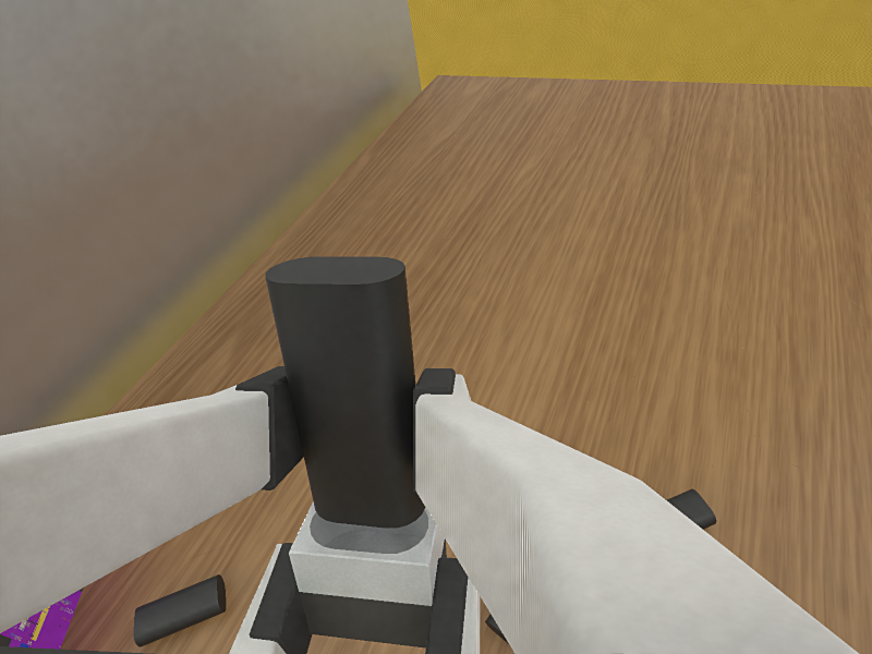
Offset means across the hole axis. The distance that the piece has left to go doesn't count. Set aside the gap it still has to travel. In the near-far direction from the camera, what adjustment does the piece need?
Move it nearer the camera.

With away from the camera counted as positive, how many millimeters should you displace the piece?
-1.3 mm

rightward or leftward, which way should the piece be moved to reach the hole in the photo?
leftward

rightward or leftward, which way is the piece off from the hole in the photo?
rightward

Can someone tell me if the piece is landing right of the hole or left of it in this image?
It's landing right of it.

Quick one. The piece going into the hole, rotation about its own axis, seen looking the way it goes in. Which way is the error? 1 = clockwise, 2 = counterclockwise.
1

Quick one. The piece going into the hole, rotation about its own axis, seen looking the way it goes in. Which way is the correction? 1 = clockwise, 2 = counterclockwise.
2

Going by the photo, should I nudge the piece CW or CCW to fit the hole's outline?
Nudge it 2° CCW.

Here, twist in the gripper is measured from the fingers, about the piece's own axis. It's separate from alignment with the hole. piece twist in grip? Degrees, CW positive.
+7°
